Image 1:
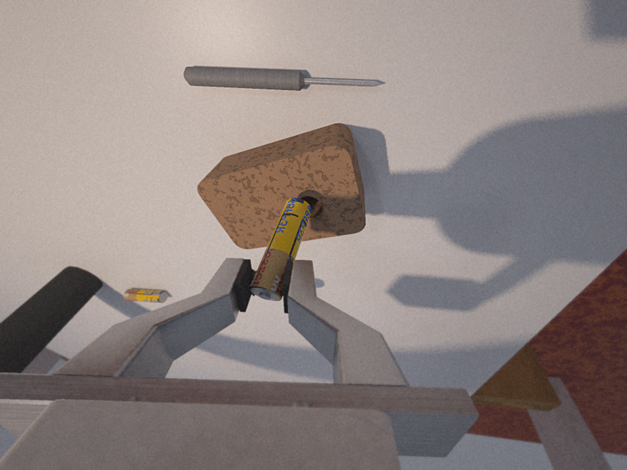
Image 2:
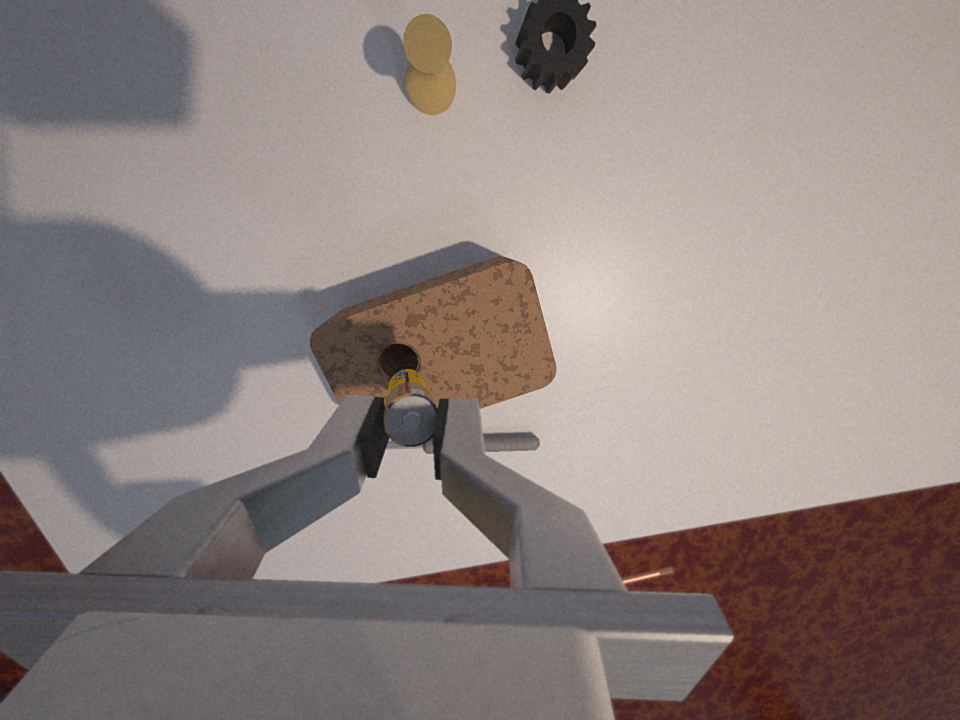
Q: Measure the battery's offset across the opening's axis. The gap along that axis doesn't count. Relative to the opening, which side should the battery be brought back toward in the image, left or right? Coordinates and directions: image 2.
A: Left
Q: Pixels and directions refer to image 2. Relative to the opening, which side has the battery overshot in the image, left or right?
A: Right
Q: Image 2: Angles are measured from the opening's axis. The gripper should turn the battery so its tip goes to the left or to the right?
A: So the tip goes to the right.
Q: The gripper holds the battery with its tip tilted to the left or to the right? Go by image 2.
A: The tip is tilted to the left.
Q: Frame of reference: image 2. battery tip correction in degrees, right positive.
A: 3
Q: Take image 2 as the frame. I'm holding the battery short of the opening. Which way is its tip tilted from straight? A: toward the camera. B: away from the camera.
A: B
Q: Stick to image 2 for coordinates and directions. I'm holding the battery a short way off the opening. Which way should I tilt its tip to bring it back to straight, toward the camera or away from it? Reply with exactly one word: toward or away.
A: toward
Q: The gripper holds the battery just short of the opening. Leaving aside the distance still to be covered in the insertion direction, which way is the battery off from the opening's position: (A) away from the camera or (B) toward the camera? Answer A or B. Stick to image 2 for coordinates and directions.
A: A
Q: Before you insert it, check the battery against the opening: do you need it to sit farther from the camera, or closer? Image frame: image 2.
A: Closer
